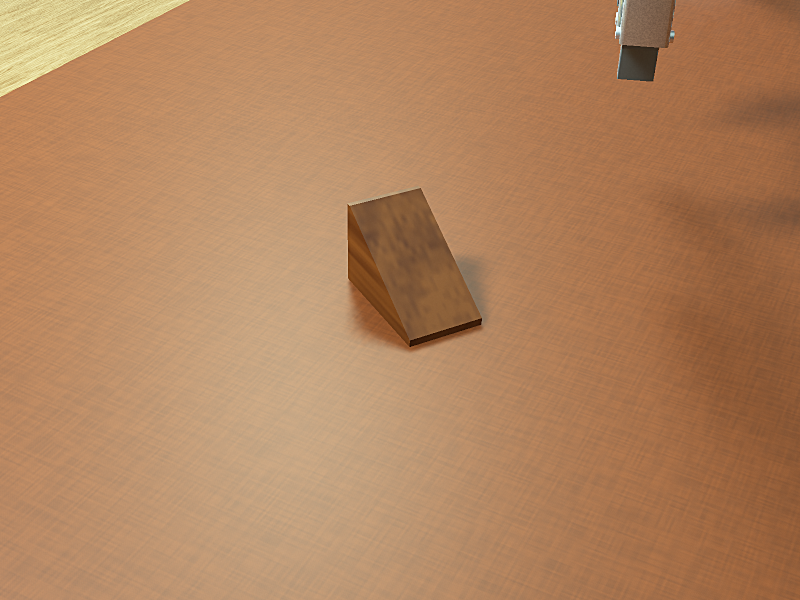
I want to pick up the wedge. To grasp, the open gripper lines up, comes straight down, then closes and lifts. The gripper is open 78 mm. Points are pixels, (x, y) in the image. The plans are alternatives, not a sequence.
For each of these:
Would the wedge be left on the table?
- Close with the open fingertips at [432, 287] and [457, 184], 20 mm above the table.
Yes
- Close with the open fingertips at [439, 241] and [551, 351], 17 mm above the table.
Yes
